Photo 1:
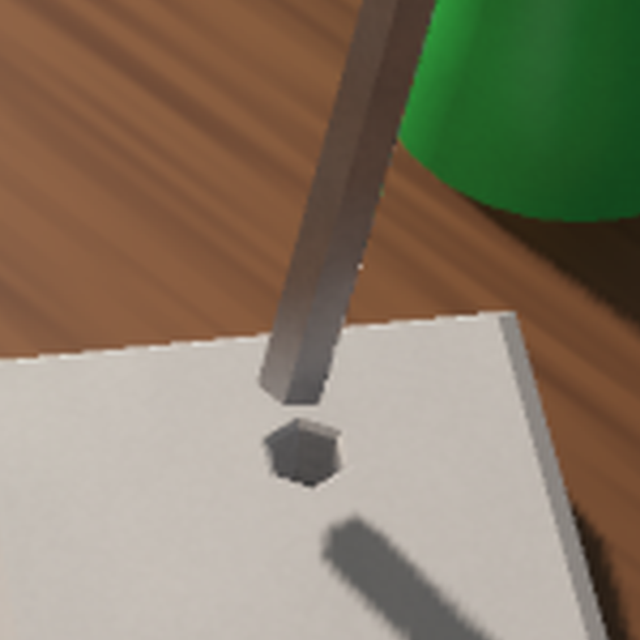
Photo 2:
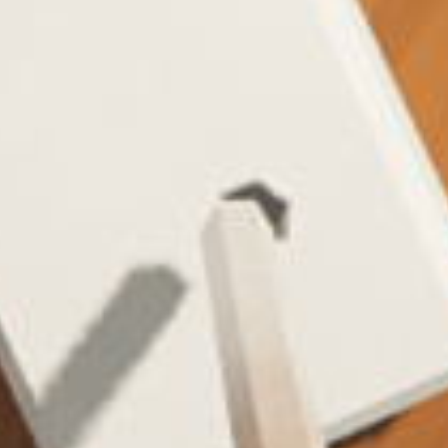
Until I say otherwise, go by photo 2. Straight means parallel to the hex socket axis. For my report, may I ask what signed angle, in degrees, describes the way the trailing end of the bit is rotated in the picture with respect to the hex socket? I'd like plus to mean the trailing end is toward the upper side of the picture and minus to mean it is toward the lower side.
-7°

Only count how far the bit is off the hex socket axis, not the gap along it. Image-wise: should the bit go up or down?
Down

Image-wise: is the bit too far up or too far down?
Too far up

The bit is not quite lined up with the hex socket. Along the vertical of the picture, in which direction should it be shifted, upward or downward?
Downward

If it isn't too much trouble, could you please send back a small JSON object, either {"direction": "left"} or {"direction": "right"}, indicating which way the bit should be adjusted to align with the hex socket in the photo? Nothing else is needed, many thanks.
{"direction": "right"}

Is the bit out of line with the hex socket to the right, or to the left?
left

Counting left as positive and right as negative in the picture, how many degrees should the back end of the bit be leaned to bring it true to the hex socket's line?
8°
